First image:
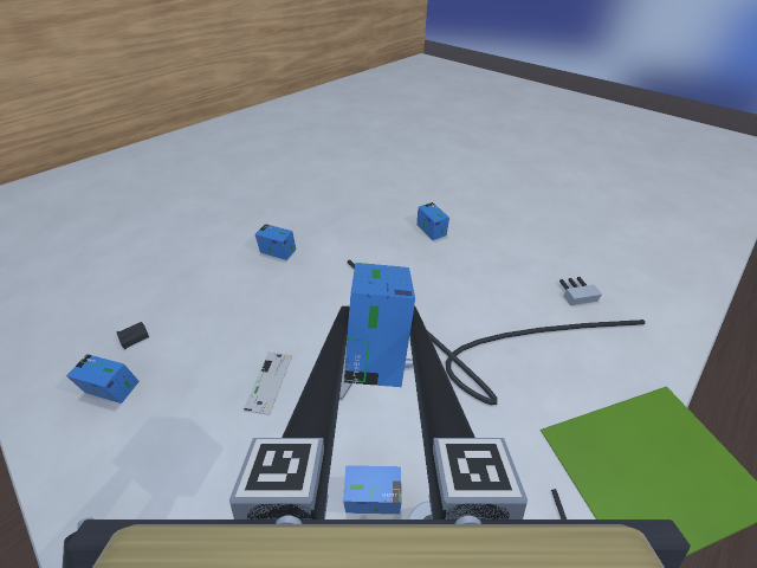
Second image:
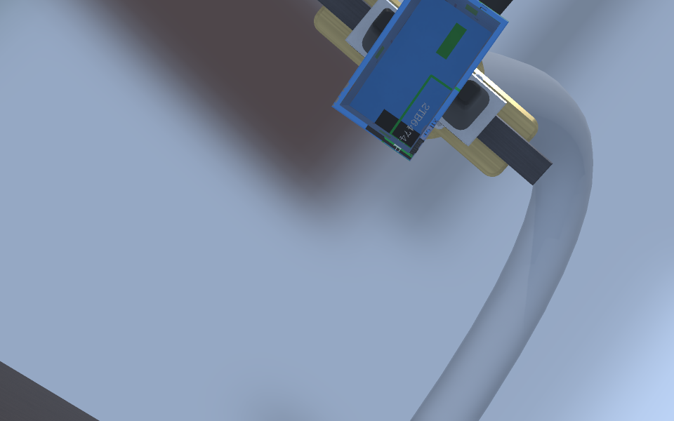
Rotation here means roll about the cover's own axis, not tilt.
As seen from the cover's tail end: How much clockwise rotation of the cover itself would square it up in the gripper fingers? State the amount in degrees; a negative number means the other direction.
-6
